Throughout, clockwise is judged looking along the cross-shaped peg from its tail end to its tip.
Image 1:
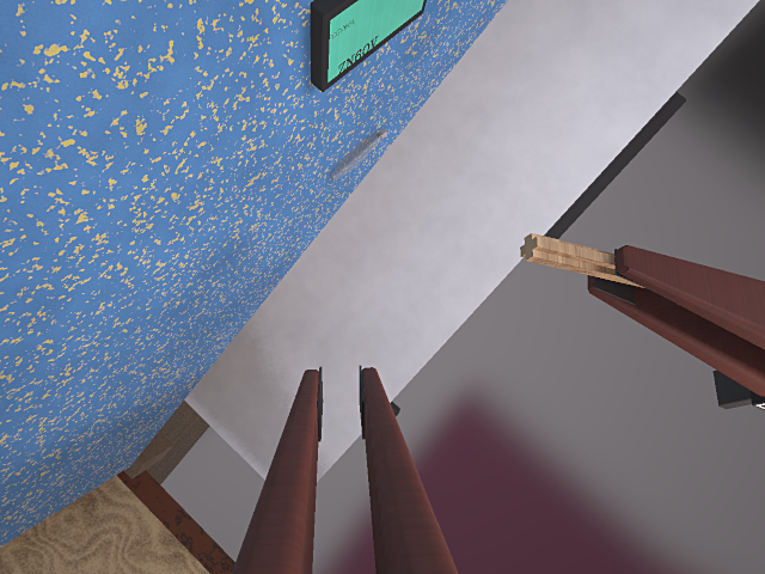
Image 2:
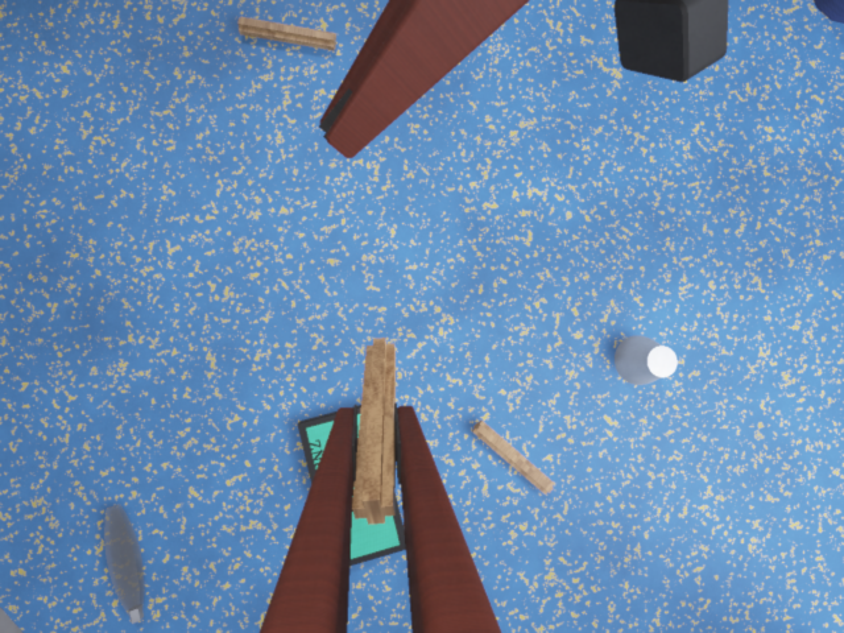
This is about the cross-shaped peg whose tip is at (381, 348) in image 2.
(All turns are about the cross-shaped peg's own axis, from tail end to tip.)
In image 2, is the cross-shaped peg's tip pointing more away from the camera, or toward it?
Away
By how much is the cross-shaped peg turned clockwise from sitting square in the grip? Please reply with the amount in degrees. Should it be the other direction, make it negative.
-7
